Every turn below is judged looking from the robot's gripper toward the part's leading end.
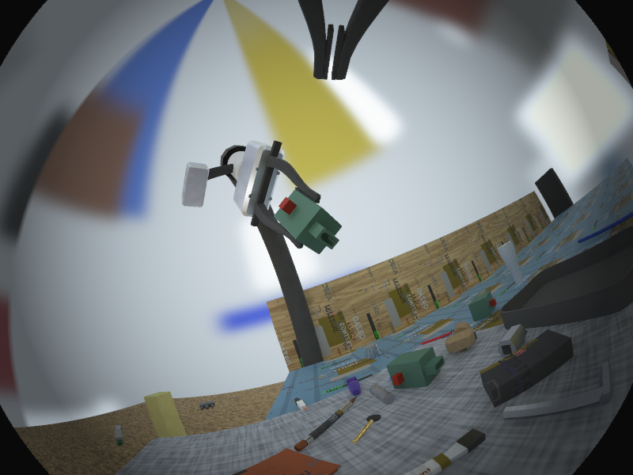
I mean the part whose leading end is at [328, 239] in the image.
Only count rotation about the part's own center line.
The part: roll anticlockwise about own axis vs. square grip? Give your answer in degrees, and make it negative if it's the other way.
25.5
